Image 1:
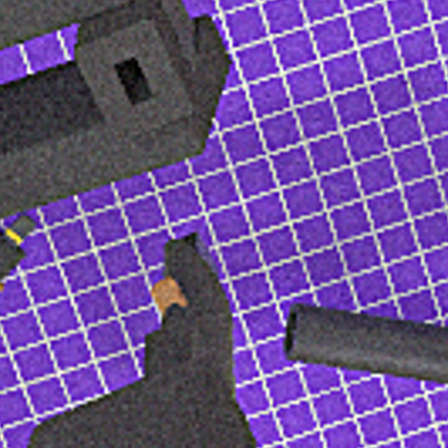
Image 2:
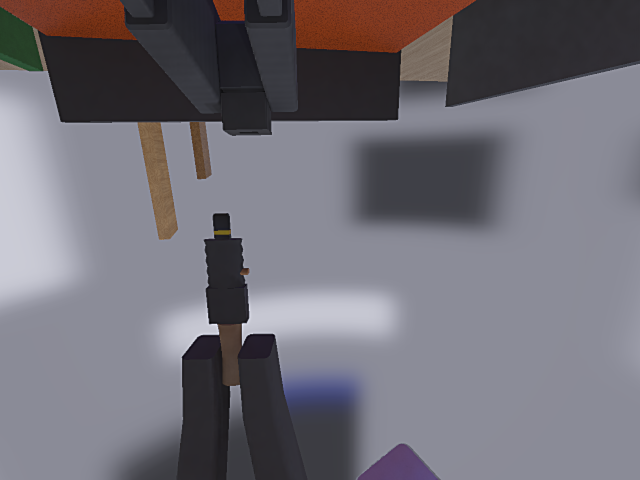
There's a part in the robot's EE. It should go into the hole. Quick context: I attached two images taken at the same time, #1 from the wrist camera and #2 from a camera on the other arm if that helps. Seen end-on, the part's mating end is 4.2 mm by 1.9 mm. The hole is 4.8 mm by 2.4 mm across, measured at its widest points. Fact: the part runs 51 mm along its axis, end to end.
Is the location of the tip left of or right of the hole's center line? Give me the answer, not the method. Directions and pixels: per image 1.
Right
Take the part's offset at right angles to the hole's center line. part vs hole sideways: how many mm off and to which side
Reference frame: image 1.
6.7 mm, right
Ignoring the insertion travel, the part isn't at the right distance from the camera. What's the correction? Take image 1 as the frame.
Bring it closer to the camera.
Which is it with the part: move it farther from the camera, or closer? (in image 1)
Move it closer to the camera, 7.2 mm.
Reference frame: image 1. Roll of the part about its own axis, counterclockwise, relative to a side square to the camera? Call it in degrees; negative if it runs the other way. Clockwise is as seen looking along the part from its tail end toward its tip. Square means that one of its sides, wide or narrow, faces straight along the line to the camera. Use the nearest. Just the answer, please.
+26
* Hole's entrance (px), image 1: (133, 81)
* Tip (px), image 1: (198, 249)
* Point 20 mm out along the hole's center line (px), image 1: (126, 170)
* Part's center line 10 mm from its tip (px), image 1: (198, 307)
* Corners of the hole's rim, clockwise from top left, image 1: (112, 65), (134, 56), (154, 97), (132, 106)
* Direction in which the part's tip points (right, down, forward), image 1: [0.00, -0.28, 0.96]
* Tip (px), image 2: (220, 213)
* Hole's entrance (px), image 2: (248, 132)
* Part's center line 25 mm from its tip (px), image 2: (227, 298)
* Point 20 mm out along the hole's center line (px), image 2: (253, 211)
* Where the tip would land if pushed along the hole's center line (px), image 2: (214, 135)
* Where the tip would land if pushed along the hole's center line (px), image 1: (198, 150)
